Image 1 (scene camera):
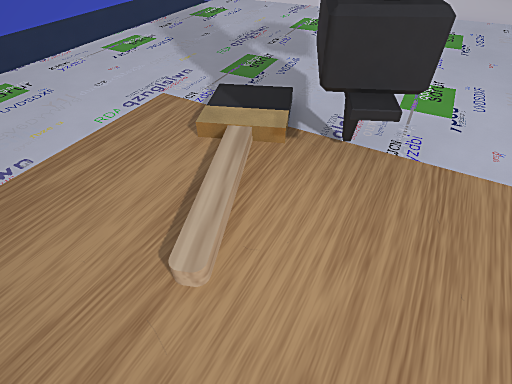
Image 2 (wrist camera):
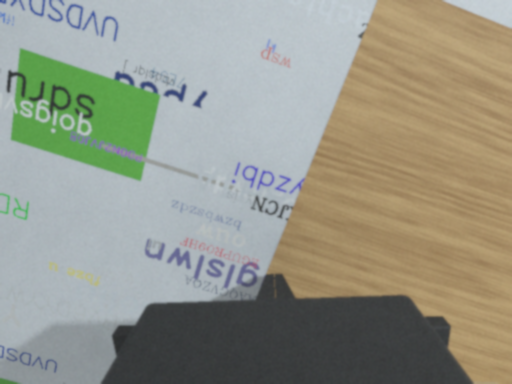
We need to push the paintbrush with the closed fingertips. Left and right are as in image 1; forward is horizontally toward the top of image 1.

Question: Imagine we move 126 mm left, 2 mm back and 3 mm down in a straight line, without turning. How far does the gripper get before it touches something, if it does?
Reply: About 42 mm
